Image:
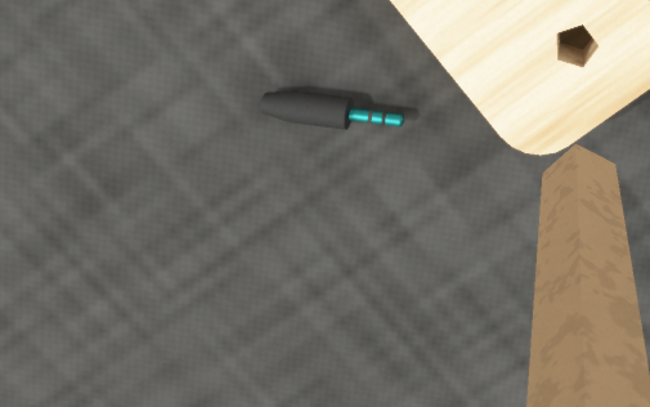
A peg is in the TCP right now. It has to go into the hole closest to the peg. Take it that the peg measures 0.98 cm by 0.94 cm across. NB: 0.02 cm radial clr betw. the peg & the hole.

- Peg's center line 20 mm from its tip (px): (583, 251)
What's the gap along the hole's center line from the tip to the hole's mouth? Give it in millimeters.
Unclear from nearly end-on: probably 75 to 94 mm. A side view would help.
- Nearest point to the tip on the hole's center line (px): (570, 176)
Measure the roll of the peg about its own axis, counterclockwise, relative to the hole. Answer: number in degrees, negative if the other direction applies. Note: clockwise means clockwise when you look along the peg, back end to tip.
25
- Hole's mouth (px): (575, 46)
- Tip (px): (580, 178)
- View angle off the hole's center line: 13°
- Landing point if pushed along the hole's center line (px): (581, 47)
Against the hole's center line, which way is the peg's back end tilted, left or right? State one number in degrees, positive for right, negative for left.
1
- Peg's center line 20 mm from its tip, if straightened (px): (579, 248)
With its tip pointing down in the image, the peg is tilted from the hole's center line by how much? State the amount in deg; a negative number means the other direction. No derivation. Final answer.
-1
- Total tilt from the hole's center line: 2°
